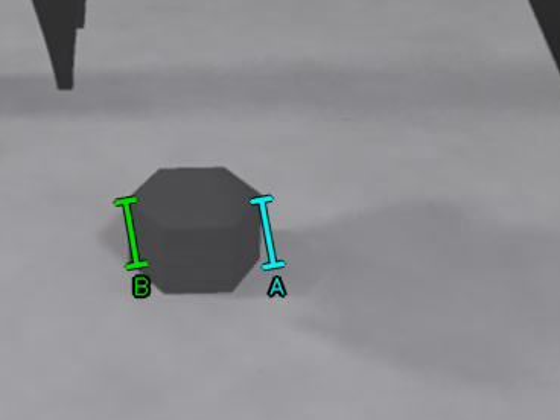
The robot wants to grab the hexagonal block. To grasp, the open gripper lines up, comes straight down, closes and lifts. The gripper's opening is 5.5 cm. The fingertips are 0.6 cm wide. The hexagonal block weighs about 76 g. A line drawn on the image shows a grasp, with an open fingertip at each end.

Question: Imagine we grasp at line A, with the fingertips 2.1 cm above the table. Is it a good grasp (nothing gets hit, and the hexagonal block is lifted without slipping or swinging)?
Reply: No
